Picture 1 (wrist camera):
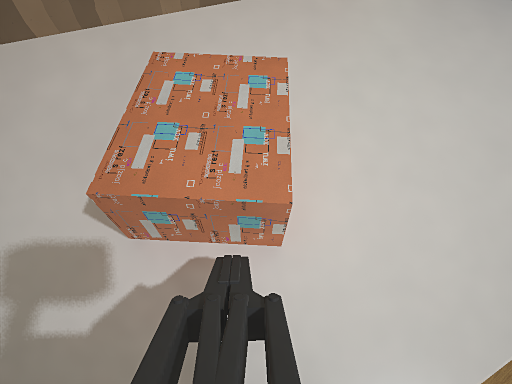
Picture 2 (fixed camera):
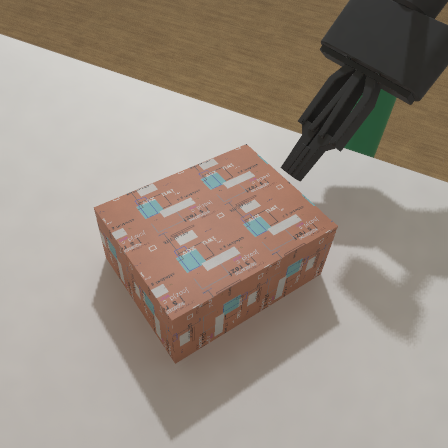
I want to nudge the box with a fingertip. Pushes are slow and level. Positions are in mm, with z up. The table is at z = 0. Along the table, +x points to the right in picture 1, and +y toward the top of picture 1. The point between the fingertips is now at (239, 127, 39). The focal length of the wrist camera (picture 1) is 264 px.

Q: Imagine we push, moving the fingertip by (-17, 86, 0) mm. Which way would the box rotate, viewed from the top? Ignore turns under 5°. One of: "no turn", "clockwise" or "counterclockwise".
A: no turn
